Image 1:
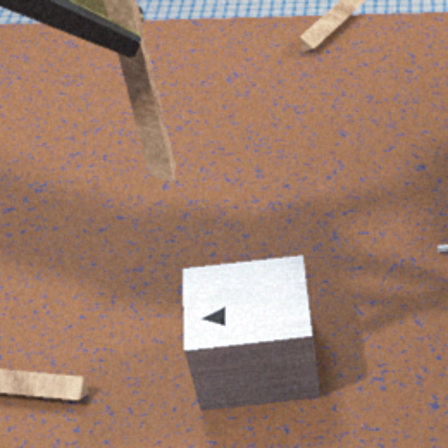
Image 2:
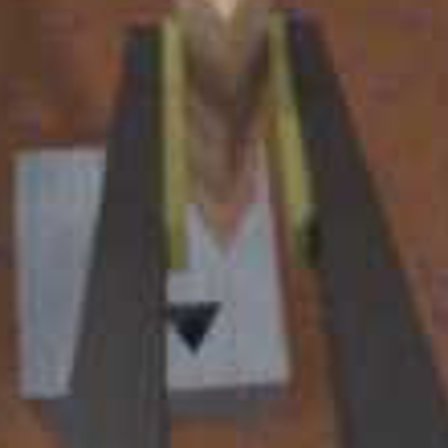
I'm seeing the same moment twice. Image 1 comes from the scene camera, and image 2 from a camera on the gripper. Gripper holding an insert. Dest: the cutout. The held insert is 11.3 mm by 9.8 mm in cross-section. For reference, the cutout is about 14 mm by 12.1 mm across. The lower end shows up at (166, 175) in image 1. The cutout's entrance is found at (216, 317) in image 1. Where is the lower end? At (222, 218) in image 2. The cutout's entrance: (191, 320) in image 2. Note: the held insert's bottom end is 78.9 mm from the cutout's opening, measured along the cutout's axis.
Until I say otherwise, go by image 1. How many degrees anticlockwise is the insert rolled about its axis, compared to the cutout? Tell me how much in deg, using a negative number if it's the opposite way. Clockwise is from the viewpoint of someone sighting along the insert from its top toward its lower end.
-2

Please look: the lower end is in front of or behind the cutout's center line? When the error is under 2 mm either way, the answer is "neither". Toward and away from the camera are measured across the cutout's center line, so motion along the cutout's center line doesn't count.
in front

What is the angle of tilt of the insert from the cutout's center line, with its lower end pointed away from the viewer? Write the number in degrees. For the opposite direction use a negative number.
0

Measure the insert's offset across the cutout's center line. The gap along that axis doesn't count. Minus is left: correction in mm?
7 mm
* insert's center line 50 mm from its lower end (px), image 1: (136, 52)
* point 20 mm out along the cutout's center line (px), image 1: (209, 282)
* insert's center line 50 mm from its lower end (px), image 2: (223, 81)
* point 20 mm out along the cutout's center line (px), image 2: (189, 293)
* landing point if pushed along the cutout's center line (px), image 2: (221, 345)
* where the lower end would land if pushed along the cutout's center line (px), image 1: (204, 327)

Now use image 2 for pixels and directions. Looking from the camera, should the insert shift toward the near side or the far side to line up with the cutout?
Far side

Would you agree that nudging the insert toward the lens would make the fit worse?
Yes

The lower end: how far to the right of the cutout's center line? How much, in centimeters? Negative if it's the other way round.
0.6

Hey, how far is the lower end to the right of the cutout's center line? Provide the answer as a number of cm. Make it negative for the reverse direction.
0.6
